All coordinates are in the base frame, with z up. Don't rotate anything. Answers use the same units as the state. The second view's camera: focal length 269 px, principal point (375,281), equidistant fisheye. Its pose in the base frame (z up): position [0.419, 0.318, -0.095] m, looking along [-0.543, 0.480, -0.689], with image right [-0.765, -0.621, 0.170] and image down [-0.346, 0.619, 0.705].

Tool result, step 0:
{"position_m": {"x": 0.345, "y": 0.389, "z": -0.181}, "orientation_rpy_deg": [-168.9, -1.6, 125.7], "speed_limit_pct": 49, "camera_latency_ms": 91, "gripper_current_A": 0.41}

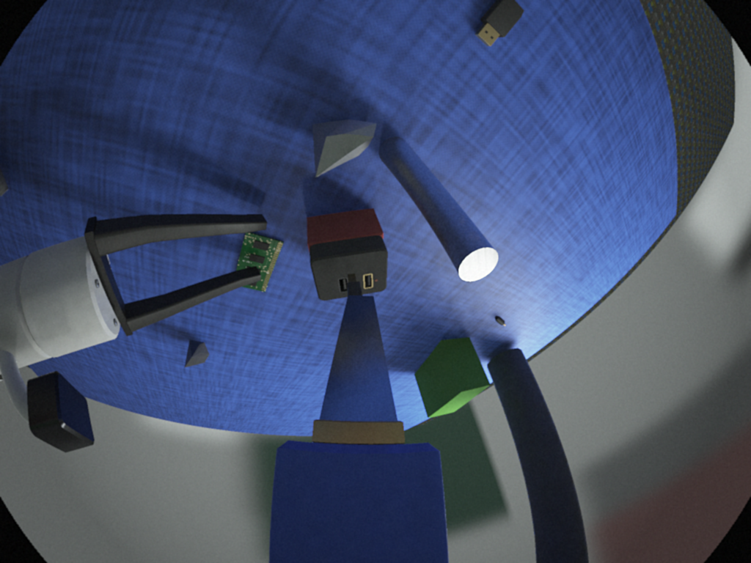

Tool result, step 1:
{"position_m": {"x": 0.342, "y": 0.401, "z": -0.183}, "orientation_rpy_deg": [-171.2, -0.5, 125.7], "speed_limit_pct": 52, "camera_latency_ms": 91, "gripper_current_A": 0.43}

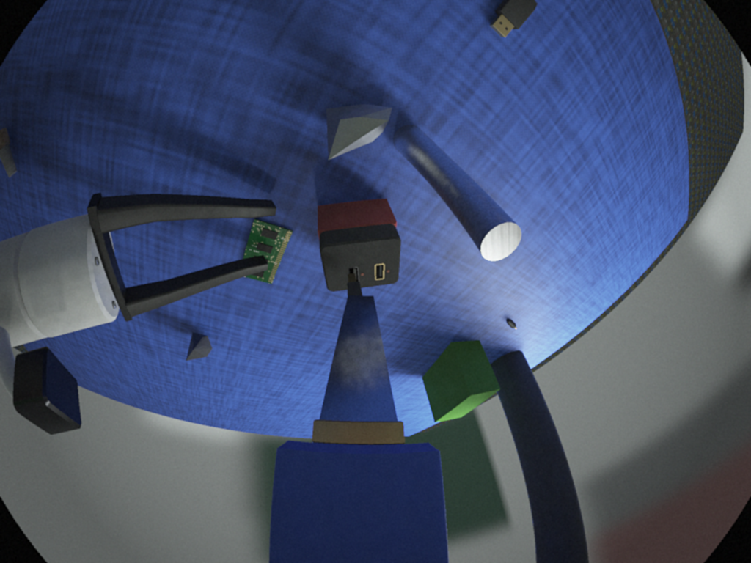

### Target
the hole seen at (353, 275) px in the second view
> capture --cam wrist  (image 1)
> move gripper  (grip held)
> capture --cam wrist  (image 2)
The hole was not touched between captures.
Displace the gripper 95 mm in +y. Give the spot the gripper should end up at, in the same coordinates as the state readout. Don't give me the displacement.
{"x": 0.342, "y": 0.496, "z": -0.183}
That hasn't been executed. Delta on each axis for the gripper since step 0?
{"x": -0.003, "y": 0.012, "z": -0.002}
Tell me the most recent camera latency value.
91 ms
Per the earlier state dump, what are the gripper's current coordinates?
{"x": 0.342, "y": 0.401, "z": -0.183}
